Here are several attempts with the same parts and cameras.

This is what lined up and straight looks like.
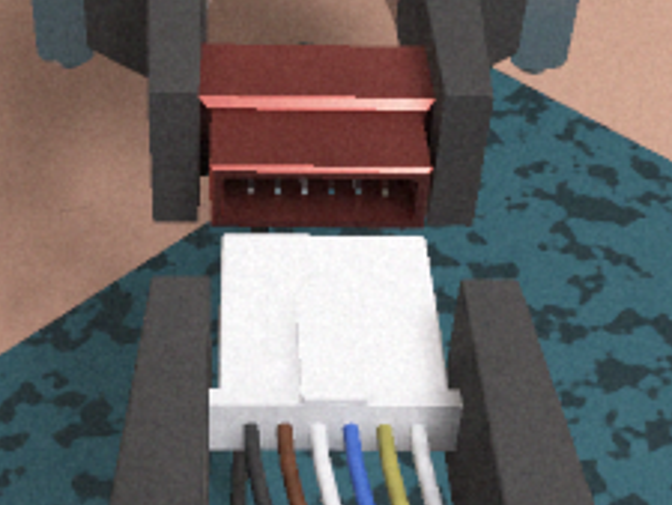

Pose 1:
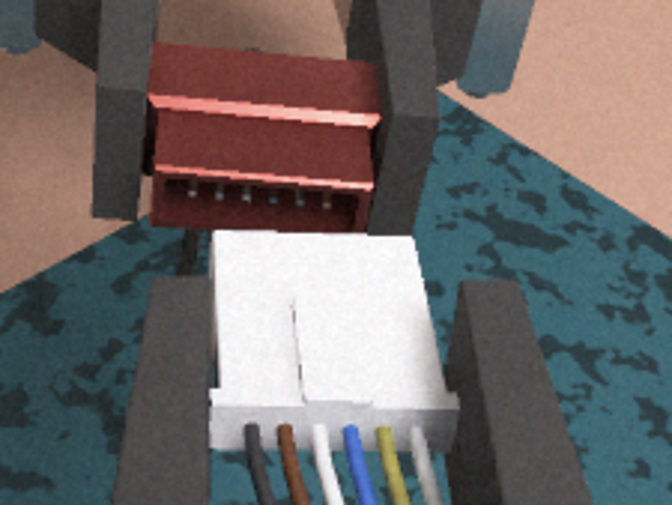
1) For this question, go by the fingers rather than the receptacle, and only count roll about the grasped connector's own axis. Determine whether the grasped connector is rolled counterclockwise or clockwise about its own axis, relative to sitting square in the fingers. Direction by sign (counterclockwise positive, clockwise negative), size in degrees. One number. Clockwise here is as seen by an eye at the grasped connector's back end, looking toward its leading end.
-4
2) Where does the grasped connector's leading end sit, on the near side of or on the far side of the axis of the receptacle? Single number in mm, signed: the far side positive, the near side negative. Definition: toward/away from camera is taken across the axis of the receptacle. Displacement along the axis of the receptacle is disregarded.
-1
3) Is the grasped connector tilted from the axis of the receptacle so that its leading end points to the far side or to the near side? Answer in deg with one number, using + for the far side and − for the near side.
-1

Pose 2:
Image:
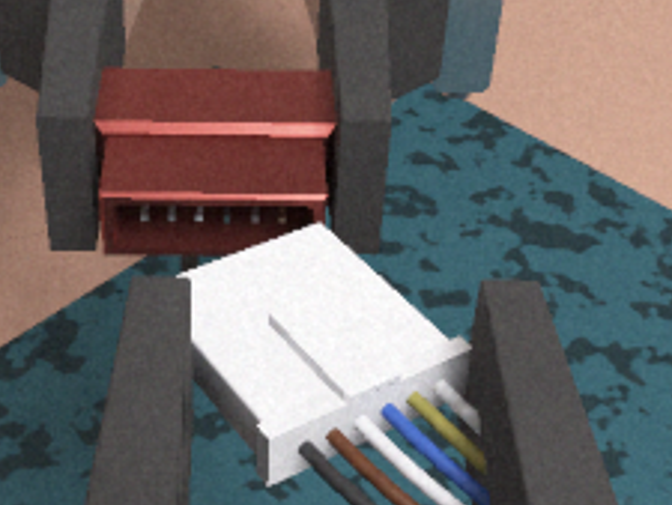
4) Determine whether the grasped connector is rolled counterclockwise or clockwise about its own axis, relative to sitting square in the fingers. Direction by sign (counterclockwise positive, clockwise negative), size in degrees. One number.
0
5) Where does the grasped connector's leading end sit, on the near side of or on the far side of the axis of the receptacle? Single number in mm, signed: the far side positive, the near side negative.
1
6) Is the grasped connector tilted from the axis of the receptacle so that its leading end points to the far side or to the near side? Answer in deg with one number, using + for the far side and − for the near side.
2

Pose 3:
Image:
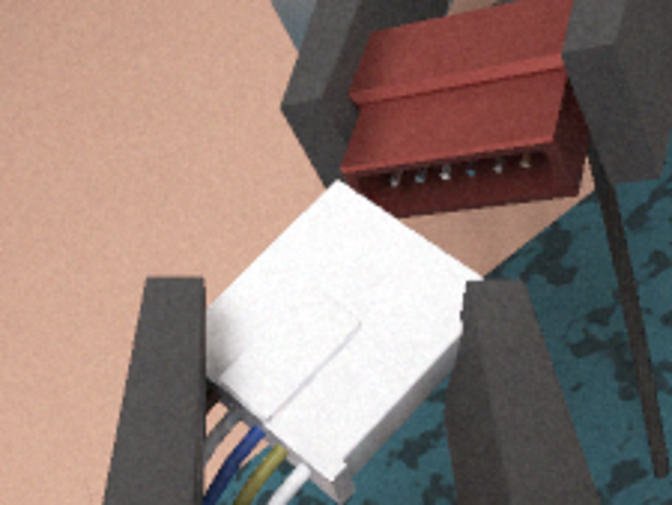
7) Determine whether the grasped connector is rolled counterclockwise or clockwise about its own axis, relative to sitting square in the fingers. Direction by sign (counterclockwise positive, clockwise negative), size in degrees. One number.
17
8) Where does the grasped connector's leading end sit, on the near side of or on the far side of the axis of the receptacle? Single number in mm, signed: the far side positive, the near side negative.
-3
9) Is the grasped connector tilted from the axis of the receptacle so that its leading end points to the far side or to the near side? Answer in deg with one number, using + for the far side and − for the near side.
-18

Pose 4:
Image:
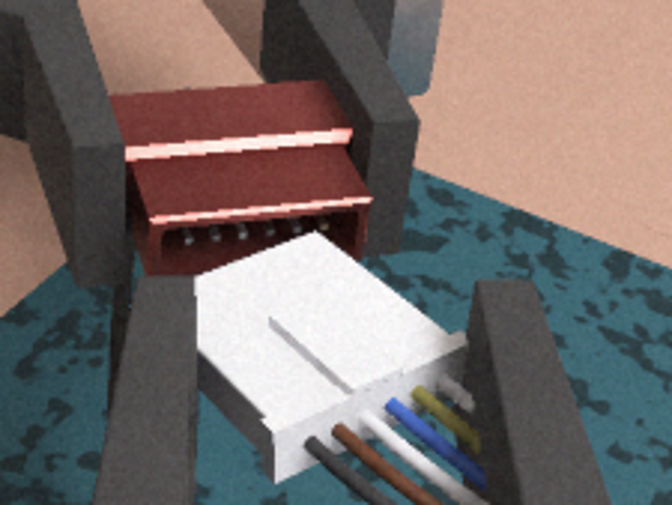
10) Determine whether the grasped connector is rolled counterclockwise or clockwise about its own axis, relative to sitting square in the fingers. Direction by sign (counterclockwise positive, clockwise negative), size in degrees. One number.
2
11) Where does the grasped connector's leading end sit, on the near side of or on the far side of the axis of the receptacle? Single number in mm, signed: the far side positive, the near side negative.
1

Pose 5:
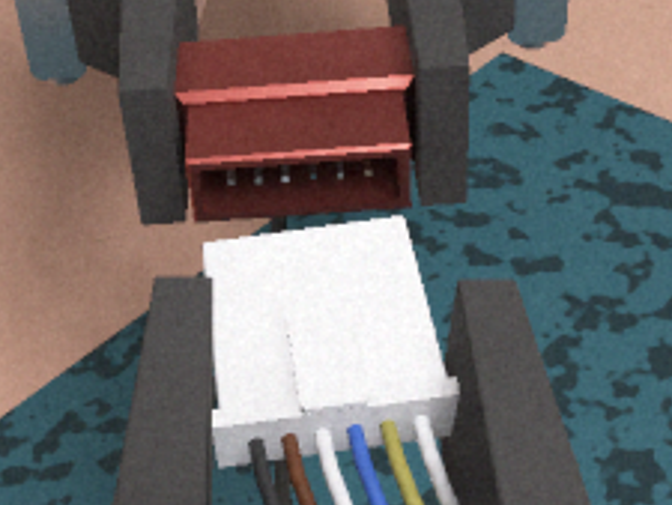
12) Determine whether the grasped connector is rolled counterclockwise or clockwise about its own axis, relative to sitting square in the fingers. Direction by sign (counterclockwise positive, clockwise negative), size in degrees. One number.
6
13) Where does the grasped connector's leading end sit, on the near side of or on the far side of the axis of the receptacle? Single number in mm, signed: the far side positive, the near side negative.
2
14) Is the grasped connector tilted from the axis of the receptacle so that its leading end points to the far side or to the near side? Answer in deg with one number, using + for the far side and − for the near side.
-6

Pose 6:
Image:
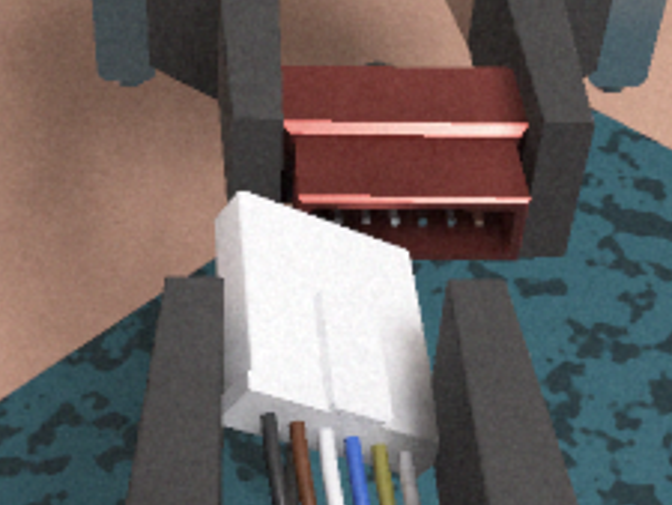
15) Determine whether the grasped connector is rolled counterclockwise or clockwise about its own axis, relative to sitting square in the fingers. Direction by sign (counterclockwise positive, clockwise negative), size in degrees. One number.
-30
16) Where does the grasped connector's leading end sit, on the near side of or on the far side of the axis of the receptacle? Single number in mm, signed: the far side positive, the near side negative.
-2
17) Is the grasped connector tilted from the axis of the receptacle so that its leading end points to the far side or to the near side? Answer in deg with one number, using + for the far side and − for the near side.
-10

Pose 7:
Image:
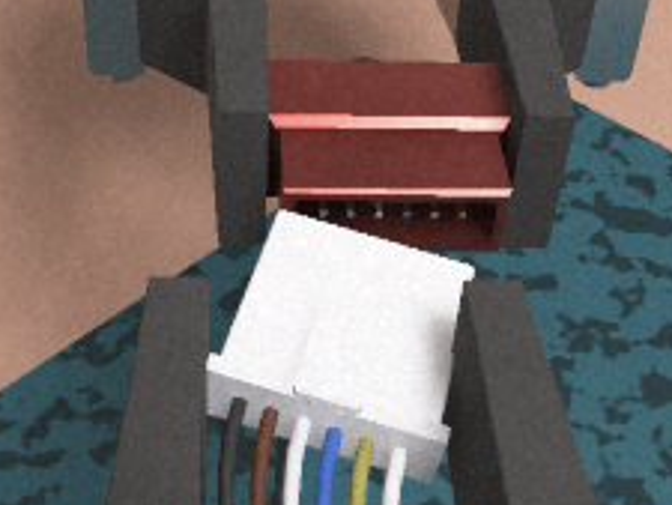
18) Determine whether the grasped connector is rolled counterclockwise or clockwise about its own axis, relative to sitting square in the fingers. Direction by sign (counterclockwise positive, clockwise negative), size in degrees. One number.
-8
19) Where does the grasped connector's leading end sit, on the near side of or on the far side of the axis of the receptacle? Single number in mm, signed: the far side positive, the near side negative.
0
